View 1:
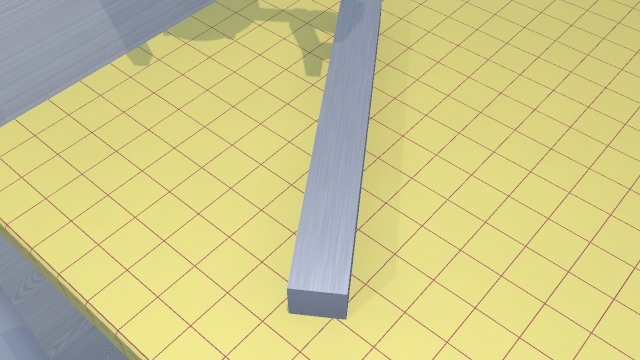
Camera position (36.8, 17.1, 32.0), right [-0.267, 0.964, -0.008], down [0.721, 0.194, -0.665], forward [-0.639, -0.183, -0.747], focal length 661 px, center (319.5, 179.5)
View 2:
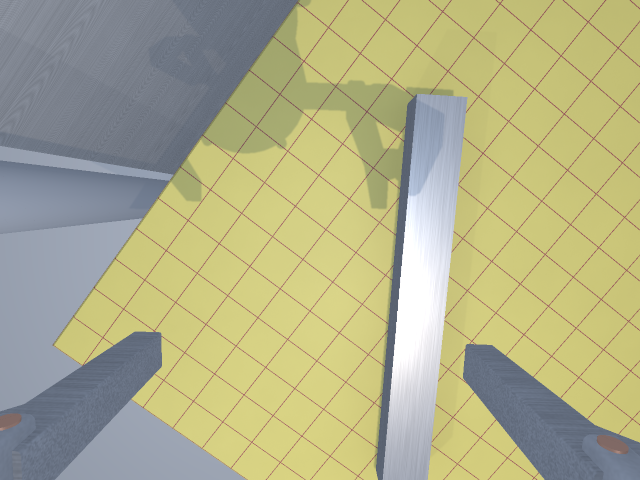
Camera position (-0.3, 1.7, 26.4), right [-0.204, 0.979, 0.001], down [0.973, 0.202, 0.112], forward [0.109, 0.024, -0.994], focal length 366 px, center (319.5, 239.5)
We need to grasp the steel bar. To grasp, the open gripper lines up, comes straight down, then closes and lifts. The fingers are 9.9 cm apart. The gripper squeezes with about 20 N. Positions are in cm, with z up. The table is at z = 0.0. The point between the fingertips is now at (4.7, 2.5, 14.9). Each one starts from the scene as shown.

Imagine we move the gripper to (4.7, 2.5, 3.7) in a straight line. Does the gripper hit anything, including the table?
No.

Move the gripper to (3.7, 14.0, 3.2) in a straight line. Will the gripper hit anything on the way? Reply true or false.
false
